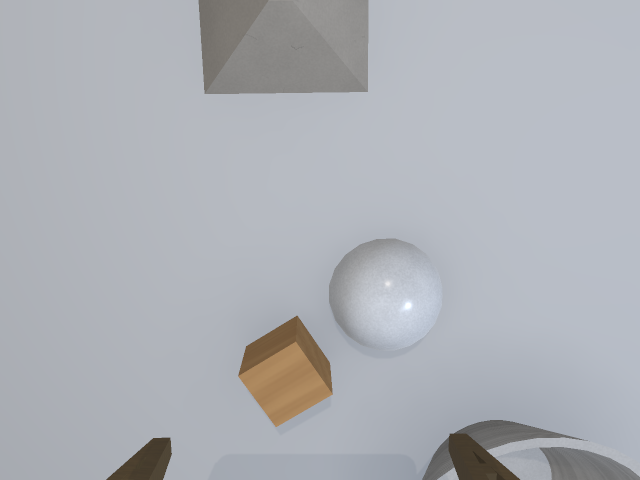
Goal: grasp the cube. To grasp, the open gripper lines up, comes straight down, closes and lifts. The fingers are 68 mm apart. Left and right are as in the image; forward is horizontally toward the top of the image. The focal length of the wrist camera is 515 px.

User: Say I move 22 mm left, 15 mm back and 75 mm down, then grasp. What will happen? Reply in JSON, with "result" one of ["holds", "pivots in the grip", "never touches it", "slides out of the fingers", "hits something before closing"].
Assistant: {"result": "holds"}
